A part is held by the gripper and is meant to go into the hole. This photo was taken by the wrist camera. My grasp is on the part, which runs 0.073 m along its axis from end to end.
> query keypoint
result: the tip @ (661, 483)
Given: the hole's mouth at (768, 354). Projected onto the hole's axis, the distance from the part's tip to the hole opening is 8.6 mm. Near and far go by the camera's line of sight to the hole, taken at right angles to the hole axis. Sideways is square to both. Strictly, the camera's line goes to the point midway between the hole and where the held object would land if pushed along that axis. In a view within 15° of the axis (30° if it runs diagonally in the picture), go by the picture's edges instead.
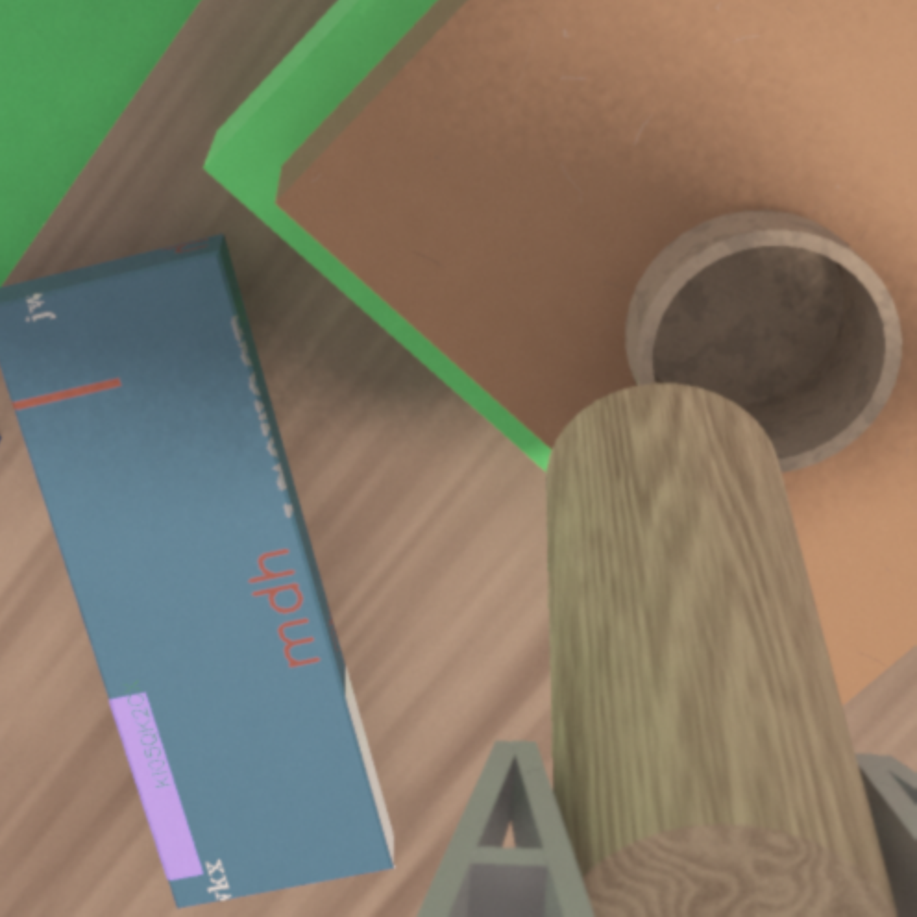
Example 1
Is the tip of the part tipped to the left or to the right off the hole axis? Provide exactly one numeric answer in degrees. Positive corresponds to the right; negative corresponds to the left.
8
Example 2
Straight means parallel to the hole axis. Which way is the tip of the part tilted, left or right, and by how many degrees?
Right, 8 degrees
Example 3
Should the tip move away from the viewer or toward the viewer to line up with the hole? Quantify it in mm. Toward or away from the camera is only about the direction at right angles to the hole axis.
Toward, 5.3 mm
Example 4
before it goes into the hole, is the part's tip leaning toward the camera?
yes
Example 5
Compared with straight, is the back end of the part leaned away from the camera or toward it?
Away from the camera
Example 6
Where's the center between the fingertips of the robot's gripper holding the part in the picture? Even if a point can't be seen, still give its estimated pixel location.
(689, 777)
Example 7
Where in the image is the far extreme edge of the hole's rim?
(816, 447)
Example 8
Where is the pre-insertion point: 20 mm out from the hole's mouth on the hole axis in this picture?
(809, 415)
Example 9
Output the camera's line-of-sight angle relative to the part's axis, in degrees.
33°
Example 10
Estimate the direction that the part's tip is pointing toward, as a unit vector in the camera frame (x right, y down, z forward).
[0.15, -0.42, 0.90]
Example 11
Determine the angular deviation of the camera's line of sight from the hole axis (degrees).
24°
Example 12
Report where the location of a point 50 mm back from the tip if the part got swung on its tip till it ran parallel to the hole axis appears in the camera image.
(753, 704)
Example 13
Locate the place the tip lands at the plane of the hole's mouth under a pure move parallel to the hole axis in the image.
(649, 455)
